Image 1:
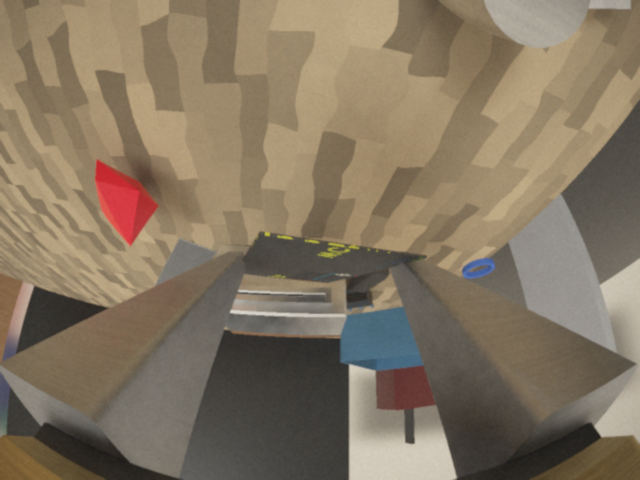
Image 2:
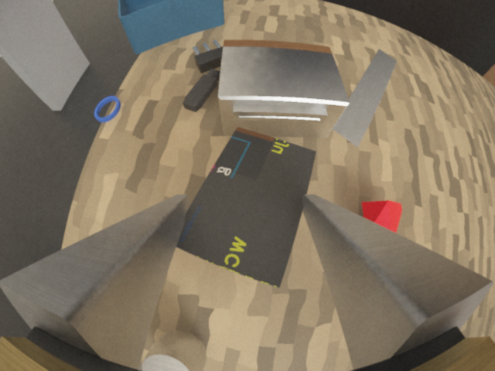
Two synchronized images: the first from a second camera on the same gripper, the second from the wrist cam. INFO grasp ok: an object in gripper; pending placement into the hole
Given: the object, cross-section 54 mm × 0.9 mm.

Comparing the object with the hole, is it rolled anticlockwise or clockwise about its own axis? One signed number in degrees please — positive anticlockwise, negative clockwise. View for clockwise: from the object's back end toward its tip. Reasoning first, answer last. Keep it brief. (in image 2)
Across its tip, its midline runs from x=239, y=127 to x=314, y=150
Matched to the hole, that would run from x=239, y=127 to x=314, y=151
So it's rolled about 1° anticlockwise
Answer: 1
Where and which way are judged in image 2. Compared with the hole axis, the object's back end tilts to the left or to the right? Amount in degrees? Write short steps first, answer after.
Tip at x=276, y=138
50 mm back along its center line: x=249, y=202
If it were straight, that would be at x=280, y=216
The difference has a component of 27.7 px to the left
At about 1.85 px/mm, that's 27.7 / 1.85 = 15.0 mm
Its back end leans asin(15.0 / 50) = 17° that way, so its tip points to the right
Answer: 17 deg left
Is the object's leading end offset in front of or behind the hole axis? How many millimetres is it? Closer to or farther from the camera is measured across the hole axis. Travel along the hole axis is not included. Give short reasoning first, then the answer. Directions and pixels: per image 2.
Image 2: tip at x=276, y=138, hole at x=281, y=117
Image 1: tip at x=282, y=277, hole at x=279, y=294
Let g be the gap along the axis, d the offset away from image 2's camera, and s the offset to the right in image 2
s ≈ -4.2 mm
In image 2 it looks 13.7 mm out along the axis: 0.82 g + 0.57 d + 0.01 s = 13.7
In image 1 it looks 7.9 mm out along the axis: 0.37 g + 0.91 d + 0.18 s = 7.9
Solving: g = 14.1 mm, d = 3.8 mm
Answer: 3.8 mm behind
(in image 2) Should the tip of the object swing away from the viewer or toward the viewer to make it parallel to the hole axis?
toward
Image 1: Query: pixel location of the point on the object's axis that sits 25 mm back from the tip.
x=295, y=272
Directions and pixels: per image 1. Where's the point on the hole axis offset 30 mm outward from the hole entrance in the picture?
x=271, y=273
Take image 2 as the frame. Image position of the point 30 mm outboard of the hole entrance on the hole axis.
x=284, y=158
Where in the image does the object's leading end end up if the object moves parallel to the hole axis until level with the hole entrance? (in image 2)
x=275, y=120
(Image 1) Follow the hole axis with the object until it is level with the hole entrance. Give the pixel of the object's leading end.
x=285, y=287
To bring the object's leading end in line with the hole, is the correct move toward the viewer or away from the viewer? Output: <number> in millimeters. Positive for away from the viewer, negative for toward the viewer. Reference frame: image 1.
-3.1
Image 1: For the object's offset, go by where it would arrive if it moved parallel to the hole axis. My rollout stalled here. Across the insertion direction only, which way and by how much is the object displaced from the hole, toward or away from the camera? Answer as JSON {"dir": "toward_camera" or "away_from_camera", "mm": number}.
{"dir": "away_from_camera", "mm": 3.1}
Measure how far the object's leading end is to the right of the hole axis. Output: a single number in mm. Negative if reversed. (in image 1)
4.8
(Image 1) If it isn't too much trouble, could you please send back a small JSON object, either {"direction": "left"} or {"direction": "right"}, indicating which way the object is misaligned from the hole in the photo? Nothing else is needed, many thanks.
{"direction": "right"}
